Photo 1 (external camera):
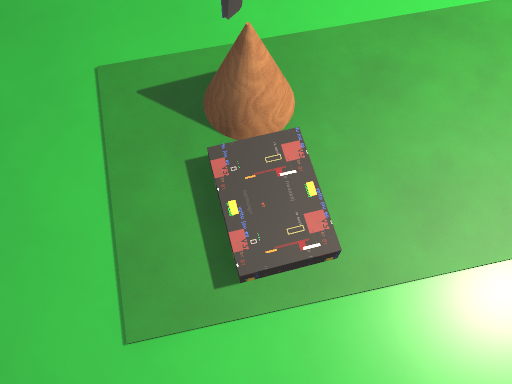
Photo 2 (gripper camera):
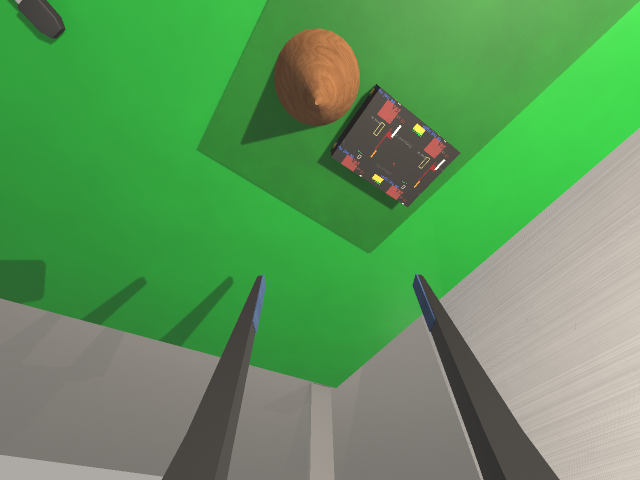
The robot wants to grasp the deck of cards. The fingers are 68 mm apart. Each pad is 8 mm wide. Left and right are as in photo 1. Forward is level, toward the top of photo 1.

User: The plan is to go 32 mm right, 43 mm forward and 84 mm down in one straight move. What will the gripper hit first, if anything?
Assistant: Nothing
